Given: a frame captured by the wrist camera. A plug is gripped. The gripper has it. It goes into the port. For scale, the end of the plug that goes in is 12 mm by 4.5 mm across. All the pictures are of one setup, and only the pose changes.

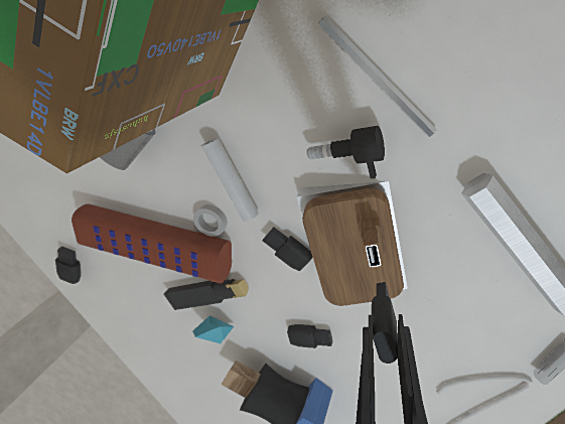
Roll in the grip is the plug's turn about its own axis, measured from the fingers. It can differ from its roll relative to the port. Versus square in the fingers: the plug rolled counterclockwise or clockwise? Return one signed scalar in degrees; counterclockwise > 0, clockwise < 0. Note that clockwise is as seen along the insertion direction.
13

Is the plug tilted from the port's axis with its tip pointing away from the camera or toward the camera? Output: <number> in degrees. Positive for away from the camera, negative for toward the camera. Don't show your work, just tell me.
3

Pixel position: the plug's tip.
[383, 292]

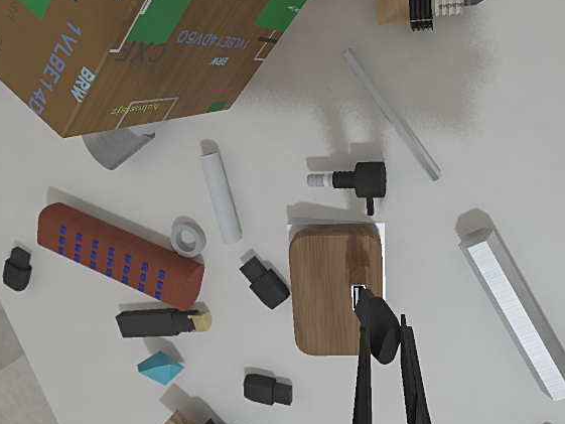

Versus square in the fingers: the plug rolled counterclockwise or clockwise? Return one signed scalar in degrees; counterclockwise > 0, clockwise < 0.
-20

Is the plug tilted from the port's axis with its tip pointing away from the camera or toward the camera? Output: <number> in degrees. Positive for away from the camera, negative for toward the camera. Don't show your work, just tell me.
-1

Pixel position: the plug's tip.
[362, 299]
